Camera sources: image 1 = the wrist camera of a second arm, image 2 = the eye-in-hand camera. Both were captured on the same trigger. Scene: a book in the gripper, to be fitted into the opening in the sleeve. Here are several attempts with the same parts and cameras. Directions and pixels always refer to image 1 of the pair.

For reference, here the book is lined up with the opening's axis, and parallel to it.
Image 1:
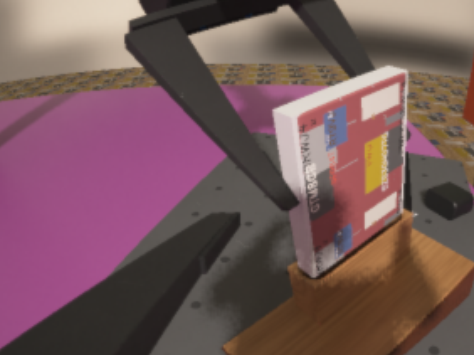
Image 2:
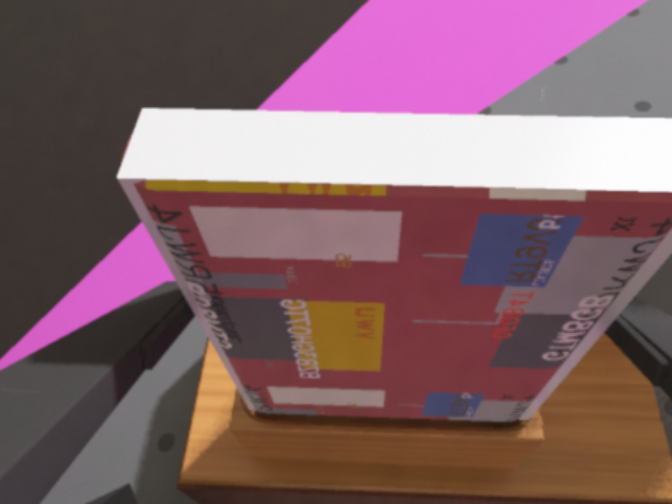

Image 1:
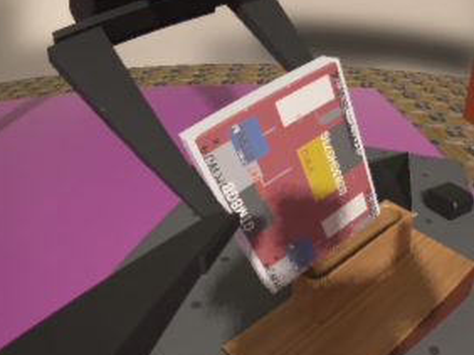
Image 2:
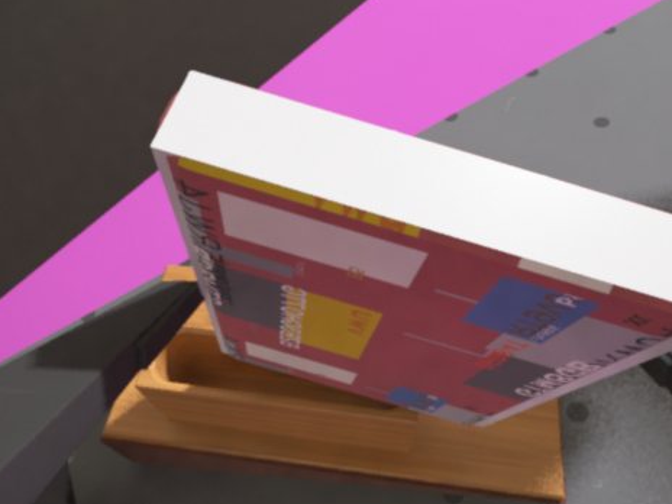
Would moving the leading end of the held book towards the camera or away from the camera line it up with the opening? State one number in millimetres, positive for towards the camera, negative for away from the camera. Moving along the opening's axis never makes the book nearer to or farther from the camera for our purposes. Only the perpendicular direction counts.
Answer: -15.0
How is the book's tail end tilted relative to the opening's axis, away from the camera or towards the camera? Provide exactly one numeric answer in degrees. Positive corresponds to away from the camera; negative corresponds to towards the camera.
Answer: -1
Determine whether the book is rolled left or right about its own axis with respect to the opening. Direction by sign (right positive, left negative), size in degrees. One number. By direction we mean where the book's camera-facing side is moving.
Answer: -6
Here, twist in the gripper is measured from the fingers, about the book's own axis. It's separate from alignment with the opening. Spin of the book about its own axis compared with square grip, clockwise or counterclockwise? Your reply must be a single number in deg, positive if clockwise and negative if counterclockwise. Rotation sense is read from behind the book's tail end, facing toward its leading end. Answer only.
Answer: 12
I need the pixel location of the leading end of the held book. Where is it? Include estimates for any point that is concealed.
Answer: (323, 246)
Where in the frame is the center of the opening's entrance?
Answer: (354, 238)

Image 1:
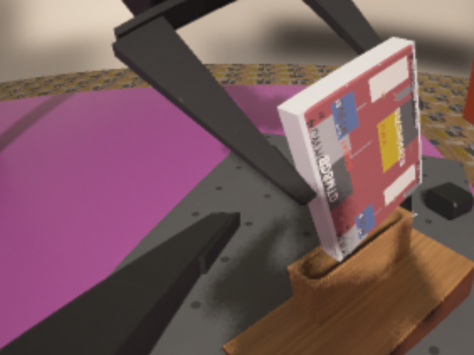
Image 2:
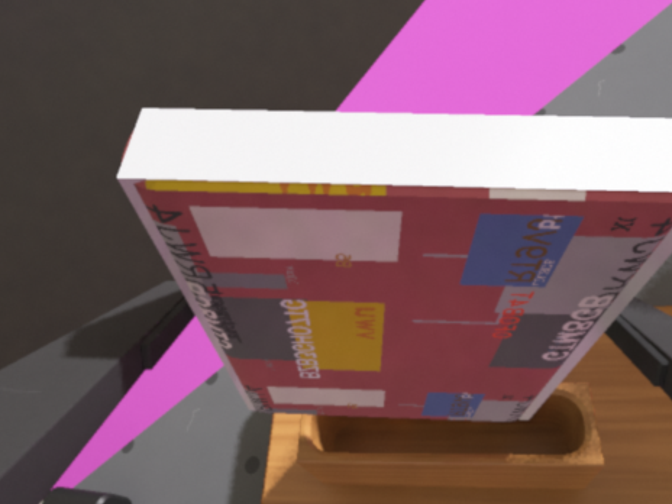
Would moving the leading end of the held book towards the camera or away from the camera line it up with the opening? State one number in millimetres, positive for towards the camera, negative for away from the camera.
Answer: 6.9
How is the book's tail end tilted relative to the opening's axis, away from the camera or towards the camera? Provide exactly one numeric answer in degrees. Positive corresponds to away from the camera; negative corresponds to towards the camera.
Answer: -8
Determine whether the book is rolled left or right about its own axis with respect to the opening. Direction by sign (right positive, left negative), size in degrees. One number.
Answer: 1
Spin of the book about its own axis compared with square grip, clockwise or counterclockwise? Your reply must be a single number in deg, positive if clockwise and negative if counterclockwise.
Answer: 0
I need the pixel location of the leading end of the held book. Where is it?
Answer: (376, 213)
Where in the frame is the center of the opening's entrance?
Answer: (354, 238)
